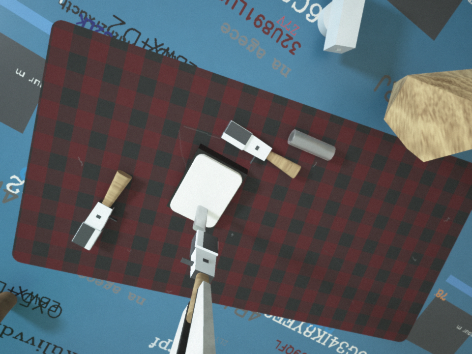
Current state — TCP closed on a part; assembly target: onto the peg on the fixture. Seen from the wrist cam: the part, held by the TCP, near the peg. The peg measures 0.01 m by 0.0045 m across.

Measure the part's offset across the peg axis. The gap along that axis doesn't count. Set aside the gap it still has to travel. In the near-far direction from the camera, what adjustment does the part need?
Move it nearer the camera.
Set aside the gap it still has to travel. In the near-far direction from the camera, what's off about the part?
It's too far from the camera.
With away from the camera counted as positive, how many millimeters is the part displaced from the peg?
1.7 mm
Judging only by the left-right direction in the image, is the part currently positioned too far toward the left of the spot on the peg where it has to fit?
No
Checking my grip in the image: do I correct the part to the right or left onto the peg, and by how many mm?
Left, 5.2 mm
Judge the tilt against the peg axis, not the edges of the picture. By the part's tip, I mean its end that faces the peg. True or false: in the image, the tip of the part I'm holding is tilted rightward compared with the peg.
False
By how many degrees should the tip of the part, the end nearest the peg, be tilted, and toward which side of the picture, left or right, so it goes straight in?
2° to the right
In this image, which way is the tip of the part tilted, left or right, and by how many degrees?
Left, 2 degrees
